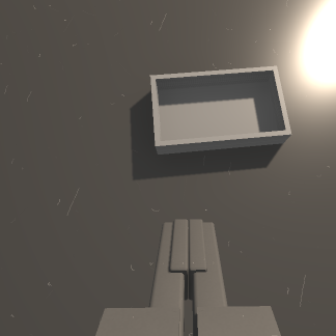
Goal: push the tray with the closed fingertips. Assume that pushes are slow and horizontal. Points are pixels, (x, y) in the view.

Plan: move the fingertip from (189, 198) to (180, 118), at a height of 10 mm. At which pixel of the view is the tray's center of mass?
(217, 111)

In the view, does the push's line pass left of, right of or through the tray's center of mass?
Left of it

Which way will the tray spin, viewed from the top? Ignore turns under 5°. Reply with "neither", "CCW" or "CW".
CW
